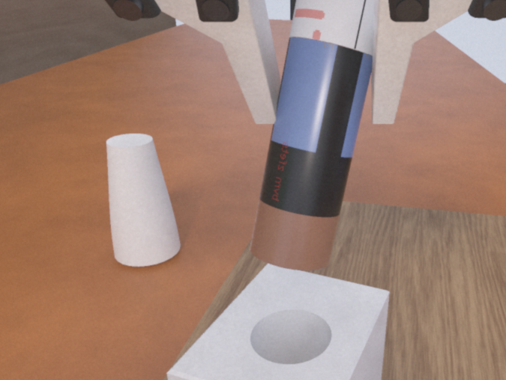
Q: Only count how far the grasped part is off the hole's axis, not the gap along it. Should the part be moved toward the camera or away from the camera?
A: toward the camera
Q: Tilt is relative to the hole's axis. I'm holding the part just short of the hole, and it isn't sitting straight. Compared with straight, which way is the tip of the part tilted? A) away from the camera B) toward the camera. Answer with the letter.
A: B
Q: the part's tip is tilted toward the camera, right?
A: yes
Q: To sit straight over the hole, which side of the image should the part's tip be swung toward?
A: Right
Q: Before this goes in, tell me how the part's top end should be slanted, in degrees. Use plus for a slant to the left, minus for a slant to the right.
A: +12°
